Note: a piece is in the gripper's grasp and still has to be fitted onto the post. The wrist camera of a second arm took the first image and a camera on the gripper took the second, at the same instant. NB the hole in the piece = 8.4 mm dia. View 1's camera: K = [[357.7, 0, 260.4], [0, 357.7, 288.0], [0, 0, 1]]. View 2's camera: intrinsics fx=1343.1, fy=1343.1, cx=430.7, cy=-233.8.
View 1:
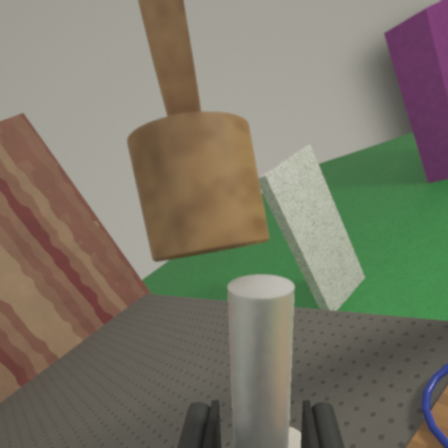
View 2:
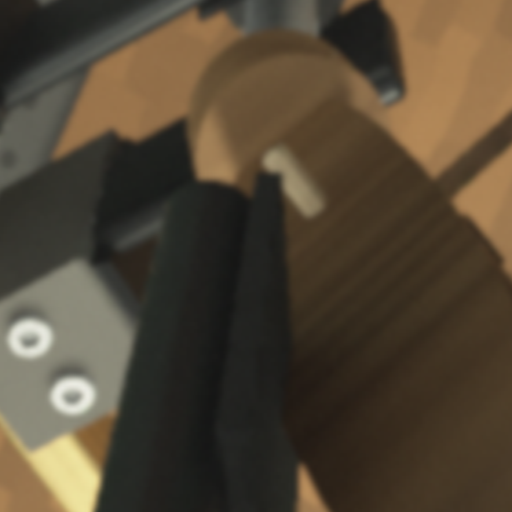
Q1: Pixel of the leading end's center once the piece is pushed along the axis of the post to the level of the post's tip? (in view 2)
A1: [276, 98]
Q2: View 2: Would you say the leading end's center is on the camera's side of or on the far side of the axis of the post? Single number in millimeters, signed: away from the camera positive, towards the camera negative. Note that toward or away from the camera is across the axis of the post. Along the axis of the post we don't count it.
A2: -7
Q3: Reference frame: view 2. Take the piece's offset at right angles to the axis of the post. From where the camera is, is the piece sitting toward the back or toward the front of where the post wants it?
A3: front
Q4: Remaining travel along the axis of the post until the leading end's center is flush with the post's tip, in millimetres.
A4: 3 mm
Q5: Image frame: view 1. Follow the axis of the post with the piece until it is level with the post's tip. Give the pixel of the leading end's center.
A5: [213, 275]
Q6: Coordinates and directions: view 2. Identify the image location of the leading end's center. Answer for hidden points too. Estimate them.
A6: [275, 115]
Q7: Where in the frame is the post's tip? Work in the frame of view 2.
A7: [274, 172]
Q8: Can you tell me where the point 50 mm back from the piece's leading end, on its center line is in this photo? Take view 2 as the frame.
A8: [395, 335]
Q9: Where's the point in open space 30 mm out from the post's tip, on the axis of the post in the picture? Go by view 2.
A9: [264, 420]
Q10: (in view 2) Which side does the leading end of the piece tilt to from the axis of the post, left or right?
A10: left
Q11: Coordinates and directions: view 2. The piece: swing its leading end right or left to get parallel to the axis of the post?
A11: right
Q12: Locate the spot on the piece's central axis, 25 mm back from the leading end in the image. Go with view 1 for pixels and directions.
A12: [170, 37]
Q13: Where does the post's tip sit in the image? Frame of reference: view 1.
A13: [261, 285]
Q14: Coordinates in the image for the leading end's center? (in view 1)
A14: [212, 251]
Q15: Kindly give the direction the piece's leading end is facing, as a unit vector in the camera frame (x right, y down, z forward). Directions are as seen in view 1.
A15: [0.18, 0.98, 0.11]
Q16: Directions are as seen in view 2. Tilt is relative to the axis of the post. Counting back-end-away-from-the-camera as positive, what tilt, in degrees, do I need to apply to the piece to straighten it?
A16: 17 degrees
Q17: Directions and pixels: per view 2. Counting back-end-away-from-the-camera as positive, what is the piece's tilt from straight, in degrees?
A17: -17 degrees
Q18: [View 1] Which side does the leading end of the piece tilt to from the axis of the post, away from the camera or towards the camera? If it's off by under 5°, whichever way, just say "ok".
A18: towards
